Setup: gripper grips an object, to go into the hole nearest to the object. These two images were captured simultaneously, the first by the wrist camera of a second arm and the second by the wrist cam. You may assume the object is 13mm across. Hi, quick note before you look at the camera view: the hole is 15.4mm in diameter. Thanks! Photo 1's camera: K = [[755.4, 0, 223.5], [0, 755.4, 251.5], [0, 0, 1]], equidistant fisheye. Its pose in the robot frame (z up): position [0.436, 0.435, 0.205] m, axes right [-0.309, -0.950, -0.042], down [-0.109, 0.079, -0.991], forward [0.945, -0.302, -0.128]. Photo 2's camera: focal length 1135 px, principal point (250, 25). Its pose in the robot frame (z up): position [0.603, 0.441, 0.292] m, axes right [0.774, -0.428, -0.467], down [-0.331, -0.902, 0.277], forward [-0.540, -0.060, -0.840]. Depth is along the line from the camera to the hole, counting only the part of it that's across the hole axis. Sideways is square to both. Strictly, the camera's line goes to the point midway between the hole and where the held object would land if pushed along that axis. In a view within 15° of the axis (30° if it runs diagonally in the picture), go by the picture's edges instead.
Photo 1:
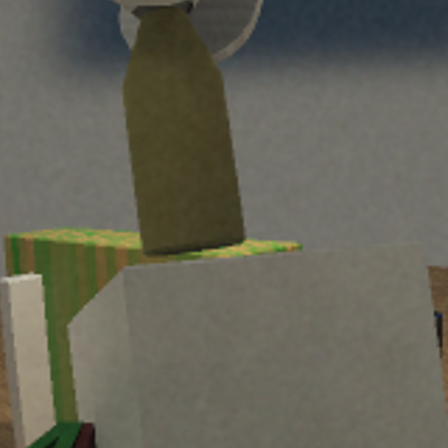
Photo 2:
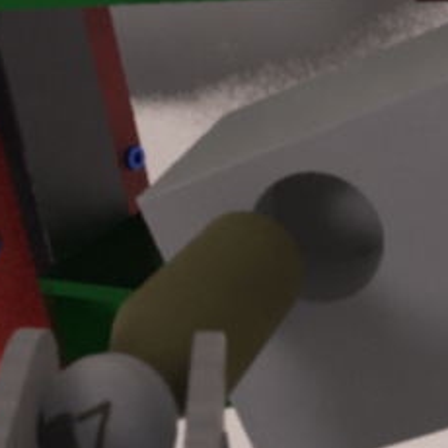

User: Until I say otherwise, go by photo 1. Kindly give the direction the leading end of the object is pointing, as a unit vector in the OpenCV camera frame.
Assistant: [0.14, 0.99, -0.04]
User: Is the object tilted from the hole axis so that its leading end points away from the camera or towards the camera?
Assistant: away
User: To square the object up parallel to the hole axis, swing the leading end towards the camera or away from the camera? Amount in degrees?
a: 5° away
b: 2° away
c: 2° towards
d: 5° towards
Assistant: d
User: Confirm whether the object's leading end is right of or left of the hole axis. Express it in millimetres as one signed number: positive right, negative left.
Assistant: 1.5
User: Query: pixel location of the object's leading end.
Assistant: (194, 249)
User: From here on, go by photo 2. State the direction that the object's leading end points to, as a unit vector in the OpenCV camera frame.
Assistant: [0.33, -0.17, 0.93]
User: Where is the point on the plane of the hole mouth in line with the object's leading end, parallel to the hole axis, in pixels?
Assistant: (255, 256)
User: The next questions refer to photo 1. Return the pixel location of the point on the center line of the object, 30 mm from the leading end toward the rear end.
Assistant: (164, 22)
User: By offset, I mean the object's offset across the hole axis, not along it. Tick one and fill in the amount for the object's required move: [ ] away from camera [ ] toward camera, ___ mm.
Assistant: Away from camera, 7.3 mm
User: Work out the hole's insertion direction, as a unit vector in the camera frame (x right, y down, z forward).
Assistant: [0.12, 0.98, -0.13]
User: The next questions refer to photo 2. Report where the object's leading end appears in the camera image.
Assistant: (250, 265)
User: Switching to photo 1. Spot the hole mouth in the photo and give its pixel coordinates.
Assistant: (186, 278)
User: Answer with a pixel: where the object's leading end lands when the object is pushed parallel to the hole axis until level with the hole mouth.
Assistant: (197, 270)
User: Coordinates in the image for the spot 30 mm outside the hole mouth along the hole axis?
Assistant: (162, 68)
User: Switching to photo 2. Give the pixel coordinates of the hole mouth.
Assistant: (315, 238)
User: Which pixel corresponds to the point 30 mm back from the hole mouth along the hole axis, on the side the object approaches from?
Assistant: (251, 361)
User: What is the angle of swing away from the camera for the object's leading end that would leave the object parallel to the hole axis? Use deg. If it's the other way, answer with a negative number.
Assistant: 2
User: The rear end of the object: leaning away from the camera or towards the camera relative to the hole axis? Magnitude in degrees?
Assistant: away, 2°
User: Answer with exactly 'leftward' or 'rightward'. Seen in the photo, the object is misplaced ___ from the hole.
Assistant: leftward
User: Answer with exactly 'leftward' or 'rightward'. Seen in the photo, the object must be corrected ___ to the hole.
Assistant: rightward
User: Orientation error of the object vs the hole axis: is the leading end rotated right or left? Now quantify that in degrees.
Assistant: right, 5°
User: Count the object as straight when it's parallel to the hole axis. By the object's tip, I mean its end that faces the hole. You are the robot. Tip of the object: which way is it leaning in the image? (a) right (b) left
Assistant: a
